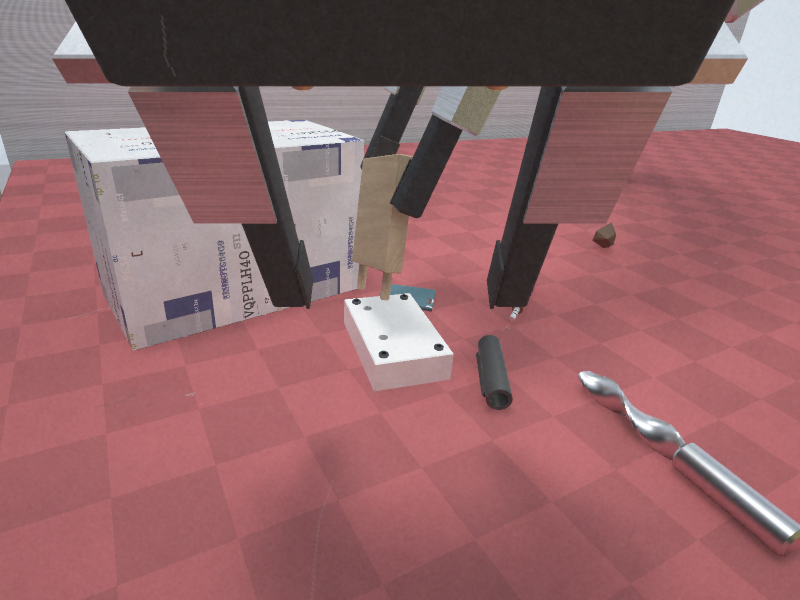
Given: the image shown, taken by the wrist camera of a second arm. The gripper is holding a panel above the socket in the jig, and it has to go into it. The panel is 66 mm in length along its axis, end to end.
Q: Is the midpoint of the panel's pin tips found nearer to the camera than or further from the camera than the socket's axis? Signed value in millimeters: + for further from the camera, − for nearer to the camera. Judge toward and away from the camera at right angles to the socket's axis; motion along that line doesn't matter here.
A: -0.1
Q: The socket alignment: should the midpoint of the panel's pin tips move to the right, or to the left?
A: right
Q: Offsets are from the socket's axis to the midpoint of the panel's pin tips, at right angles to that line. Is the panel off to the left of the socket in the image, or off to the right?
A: It's off to the left.
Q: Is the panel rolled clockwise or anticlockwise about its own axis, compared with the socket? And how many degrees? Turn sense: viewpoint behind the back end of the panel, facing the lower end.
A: 7° anticlockwise
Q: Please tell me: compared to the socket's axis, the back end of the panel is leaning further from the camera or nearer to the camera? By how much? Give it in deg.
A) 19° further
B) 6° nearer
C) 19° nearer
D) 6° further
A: A
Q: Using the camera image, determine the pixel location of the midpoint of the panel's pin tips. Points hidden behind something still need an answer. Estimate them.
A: (372, 294)
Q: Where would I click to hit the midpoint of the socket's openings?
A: (374, 322)
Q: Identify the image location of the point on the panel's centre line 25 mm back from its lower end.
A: (377, 244)
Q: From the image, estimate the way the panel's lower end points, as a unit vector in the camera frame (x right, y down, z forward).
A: [-0.12, 0.98, 0.15]
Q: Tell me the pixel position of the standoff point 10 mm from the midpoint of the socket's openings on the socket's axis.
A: (375, 305)
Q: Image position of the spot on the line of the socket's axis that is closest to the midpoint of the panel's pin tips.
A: (376, 294)
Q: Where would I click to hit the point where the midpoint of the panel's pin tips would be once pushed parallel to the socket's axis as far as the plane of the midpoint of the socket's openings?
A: (370, 322)
